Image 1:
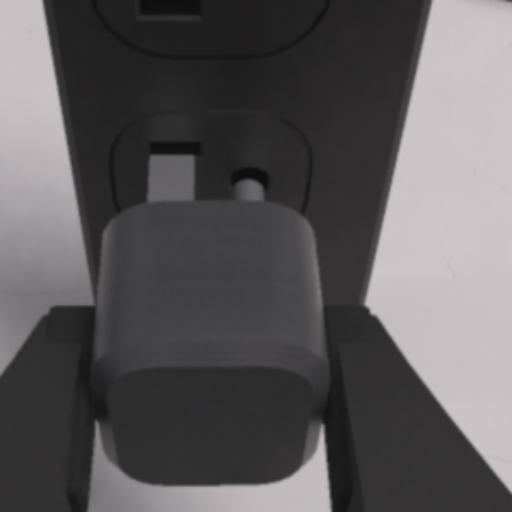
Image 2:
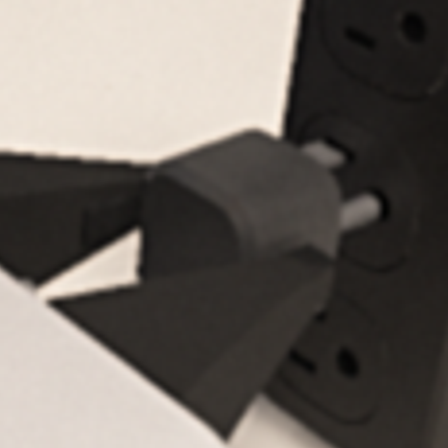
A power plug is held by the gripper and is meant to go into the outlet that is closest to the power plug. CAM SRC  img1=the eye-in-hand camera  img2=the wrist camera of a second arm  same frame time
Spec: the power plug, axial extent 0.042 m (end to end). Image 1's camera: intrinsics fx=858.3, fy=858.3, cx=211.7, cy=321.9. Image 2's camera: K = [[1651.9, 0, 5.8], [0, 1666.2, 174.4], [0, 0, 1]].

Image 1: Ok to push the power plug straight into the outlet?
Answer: Yes. It's lined up and straight, so push it straight in.
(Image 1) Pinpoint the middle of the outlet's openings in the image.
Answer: [210, 183]
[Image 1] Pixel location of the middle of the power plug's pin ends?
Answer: [208, 189]
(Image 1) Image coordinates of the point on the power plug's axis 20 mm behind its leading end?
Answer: [209, 292]
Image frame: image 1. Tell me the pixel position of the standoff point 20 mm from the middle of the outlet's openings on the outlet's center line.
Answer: [211, 284]
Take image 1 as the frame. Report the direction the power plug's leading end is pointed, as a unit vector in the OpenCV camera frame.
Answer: [-0.01, -0.79, 0.61]
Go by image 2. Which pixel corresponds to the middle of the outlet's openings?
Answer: [353, 192]
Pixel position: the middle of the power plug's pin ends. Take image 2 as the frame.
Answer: [346, 193]
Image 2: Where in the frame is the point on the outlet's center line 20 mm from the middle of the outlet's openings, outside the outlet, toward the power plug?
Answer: [279, 221]
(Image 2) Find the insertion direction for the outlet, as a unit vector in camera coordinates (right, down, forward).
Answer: [0.79, -0.26, 0.56]
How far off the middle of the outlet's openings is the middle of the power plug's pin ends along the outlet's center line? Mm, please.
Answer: 1.2 mm
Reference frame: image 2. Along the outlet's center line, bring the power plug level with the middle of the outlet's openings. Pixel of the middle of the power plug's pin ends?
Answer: [351, 191]
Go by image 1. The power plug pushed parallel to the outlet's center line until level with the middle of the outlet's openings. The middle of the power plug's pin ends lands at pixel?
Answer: [208, 183]
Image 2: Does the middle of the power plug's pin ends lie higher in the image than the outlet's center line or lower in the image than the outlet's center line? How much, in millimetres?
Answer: higher, 0.2 mm
